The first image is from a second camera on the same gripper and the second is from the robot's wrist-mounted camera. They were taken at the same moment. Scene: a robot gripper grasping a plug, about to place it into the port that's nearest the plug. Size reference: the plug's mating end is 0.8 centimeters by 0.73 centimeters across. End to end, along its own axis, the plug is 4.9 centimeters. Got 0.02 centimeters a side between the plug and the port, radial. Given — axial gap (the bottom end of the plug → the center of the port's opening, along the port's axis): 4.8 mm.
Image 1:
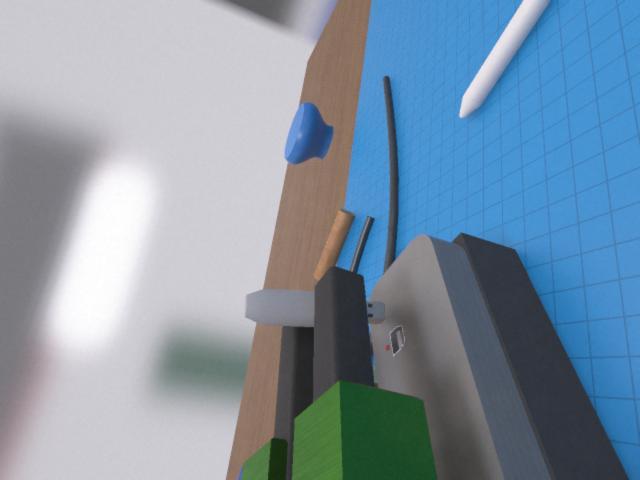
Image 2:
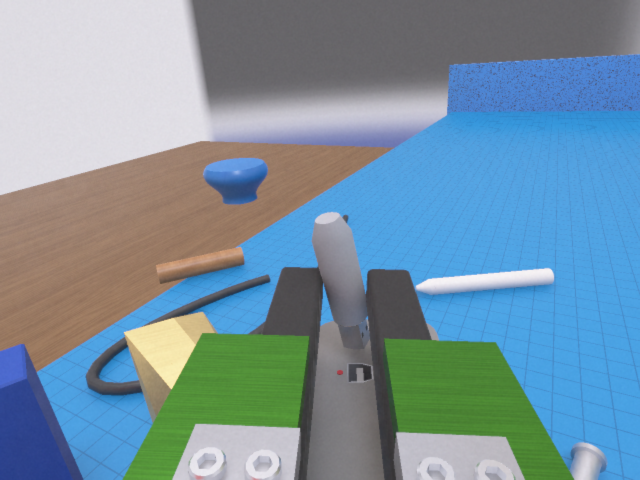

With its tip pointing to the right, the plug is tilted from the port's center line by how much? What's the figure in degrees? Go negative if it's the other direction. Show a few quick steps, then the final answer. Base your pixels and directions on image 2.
Tip at [358, 341]
30 mm back along its center line: [340, 271]
If it were straight, that would be at [355, 265]
The difference has a component of 15.0 px to the left
At about 3.14 px/mm, that's 15.0 / 3.14 = 4.8 mm
Its rear end leans asin(4.8 / 30) = 9° that way, so its tip points to the right
=> 9
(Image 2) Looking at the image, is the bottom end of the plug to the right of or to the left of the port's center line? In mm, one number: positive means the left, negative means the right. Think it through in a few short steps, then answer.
Tip at [358, 341], port at [359, 372]
Gap along the axis ≈ 4.8 mm
Pushed straight in, it lands at [358, 352]
Its miss has a component of 0.9 px to the left
Scale that way ≈ 2.92 px/mm
Offset = 0.9 / 2.92 = 0.3 mm
=> 0.3
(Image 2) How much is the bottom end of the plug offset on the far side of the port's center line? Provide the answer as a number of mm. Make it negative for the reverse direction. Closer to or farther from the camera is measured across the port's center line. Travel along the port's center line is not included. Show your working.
Image 2: tip at [358, 341], port at [359, 372]
Image 1: tip at [381, 312], port at [397, 338]
Let g be the gap along the axis, d the offset away from image 2's camera, and s the offset to the right in image 2
s ≈ -0.3 mm
In image 2 it looks 10.3 mm out along the axis: 0.75 g + 0.67 d = 10.3
In image 1 it looks -8.1 mm across the axis (down is positive): -0.83 d - 0.56 s = -8.1
Solving: g = 4.8 mm, d = 10.0 mm
=> 10.0
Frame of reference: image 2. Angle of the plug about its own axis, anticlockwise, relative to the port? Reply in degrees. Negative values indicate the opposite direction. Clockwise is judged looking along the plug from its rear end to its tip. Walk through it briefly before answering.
Across its tip, its midline runs from [348, 340] to [367, 343]
Matched to the port, that would run from [347, 343] to [368, 340]
So it's rolled about 26° clockwise
=> -26
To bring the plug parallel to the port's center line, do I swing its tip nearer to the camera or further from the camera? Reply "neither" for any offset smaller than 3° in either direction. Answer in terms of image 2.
Nearer
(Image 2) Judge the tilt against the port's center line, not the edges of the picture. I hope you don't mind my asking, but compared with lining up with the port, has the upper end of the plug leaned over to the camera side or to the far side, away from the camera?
Camera side
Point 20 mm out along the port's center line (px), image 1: [346, 328]
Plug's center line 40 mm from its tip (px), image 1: [272, 307]
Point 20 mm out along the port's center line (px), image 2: [358, 322]
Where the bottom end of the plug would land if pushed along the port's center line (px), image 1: [392, 315]
